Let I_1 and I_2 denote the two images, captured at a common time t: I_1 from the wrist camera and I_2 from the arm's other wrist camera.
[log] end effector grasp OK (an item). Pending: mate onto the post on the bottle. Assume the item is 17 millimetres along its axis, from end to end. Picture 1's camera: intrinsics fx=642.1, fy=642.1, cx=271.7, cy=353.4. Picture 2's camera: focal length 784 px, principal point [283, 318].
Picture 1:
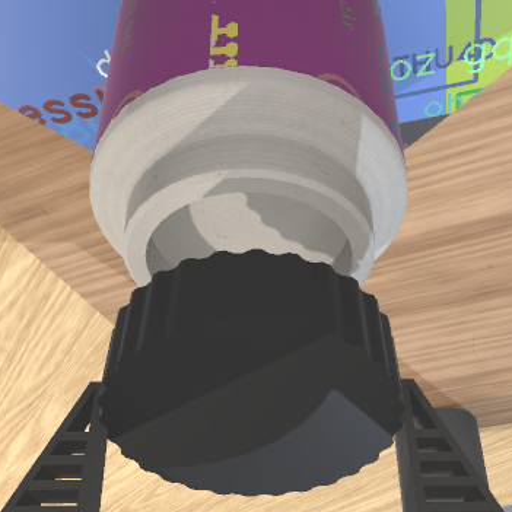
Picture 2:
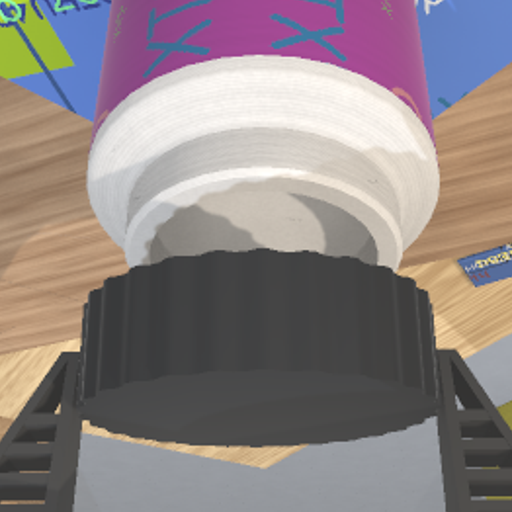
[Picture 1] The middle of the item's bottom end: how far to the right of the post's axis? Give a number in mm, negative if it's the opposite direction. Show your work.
Leading end at [253, 356], post at [249, 265]
Gap along the axis ≈ 17.2 mm
Pushed straight on, it lands at [253, 289]
Its miss has a component of 4.1 px to the right
Scale that way ≈ 4.59 px/mm
Offset = 4.1 / 4.59 = 0.9 mm
Answer: +0.9
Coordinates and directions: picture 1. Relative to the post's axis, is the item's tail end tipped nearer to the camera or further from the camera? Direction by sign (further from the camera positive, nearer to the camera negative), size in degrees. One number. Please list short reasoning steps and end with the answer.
If it were straight, the item would be seen about 60° from end-on
It's seen about 50° from end-on
Its tail end leans 60 - 50 = 10° nearer to the camera, so its leading end points further from the camera
Answer: -10
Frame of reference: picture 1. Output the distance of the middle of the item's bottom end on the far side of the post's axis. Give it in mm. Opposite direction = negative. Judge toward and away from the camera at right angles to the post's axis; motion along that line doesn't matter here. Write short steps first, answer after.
Picture 1: leading end at [253, 356], post at [249, 265]
Picture 2: leading end at [259, 318], post at [264, 263]
Let g be the gap along the axis, d the offset away from picture 1's camera, and s the offset to the right in picture 1
s ≈ 0.9 mm
In picture 1 it looks 19.0 mm out along the axis: 0.79 g + 0.61 d = 19.0
In picture 2 it looks 9.4 mm out along the axis: 0.83 g - 0.56 d - 0.01 s = 9.4
Solving: g = 17.3 mm, d = 8.8 mm
Answer: +8.8
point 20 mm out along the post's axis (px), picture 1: [248, 346]
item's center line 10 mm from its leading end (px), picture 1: [252, 394]
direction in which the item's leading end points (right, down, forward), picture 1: [0.00, -0.76, 0.65]
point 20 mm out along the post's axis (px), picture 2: [263, 356]
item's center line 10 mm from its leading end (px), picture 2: [259, 375]
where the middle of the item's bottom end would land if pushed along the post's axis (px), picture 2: [259, 236]
